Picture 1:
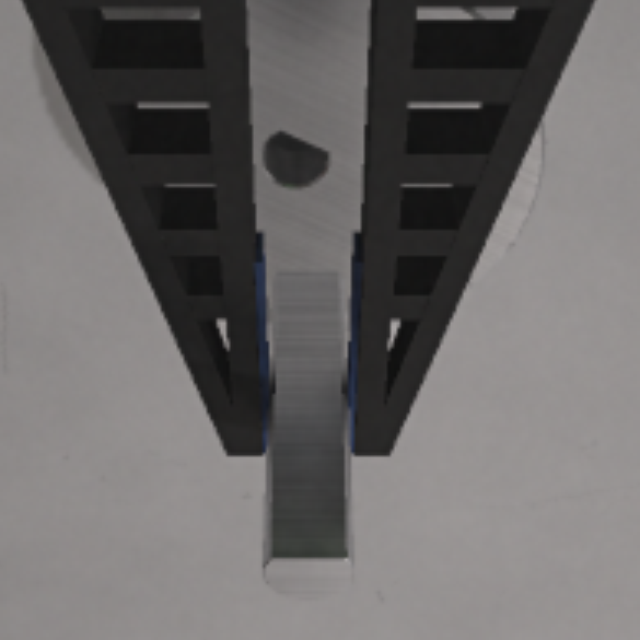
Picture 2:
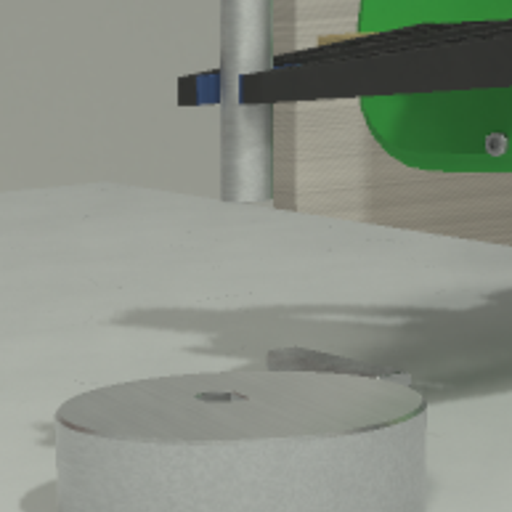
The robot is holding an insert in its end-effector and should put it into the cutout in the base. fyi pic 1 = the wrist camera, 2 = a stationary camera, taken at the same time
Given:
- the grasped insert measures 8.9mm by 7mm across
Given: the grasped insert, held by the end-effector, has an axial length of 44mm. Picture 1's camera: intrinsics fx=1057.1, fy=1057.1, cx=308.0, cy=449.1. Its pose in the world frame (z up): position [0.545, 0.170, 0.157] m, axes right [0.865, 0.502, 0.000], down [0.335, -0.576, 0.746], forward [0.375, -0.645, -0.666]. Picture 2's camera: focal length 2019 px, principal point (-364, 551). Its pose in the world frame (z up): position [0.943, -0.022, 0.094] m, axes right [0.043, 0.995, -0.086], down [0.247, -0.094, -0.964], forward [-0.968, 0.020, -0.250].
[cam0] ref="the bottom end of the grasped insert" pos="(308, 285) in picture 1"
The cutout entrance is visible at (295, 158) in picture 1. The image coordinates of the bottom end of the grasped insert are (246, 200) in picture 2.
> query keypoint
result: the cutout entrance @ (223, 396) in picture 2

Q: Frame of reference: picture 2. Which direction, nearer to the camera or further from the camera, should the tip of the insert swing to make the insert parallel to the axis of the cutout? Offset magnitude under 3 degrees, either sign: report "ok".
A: ok
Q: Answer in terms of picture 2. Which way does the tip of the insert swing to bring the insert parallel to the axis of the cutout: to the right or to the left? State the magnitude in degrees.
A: 0.5 degrees right
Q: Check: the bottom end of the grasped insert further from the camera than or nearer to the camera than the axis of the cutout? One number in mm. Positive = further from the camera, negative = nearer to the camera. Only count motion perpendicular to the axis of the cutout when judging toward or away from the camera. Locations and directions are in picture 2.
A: 2
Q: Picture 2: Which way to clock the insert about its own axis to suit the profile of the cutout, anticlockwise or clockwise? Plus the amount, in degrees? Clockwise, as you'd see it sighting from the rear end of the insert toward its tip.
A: 26.7 degrees clockwise
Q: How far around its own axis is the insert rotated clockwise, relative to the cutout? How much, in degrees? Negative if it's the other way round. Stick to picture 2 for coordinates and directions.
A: -26.7
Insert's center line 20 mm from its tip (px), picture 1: (308, 399)
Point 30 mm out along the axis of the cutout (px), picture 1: (293, 289)
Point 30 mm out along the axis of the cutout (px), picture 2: (221, 229)
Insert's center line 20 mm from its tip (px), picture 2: (246, 84)
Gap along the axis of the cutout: 35 mm
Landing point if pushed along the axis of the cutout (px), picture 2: (248, 393)
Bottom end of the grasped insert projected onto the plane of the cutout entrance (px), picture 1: (308, 132)
